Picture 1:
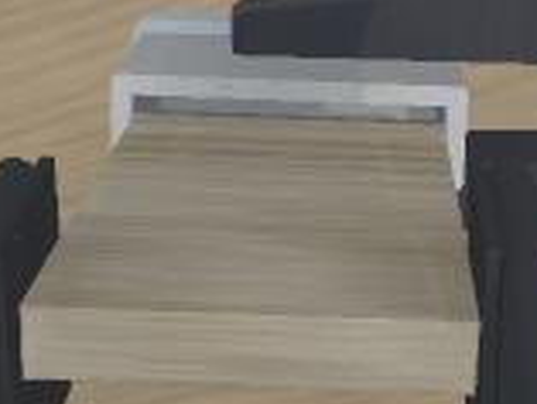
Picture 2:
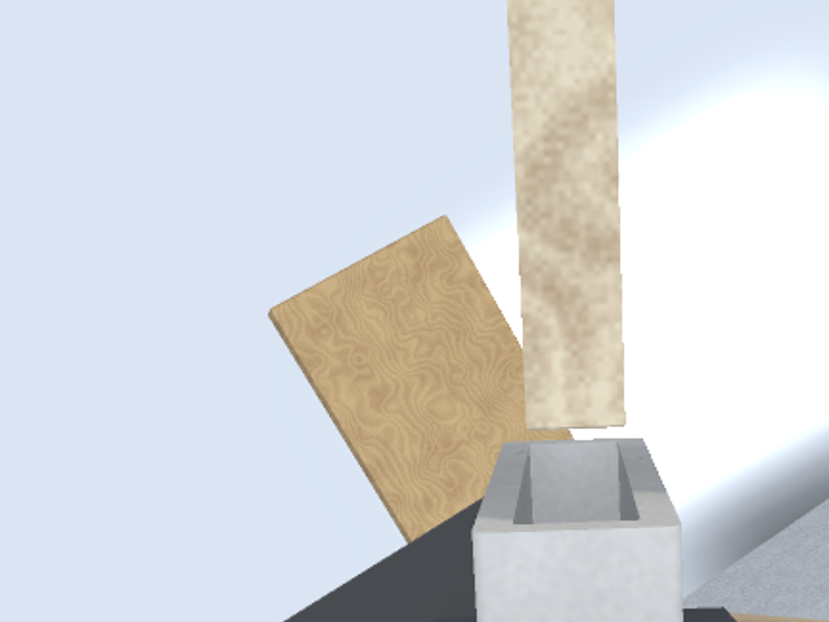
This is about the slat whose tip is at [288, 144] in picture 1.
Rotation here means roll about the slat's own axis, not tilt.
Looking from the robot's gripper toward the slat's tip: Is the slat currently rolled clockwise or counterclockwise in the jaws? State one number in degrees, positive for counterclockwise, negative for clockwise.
-2.2
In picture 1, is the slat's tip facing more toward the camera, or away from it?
away
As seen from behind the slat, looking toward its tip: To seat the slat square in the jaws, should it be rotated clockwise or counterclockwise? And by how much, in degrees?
counterclockwise, 2.2°
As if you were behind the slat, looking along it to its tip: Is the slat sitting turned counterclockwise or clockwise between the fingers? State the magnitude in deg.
clockwise, 2.2°
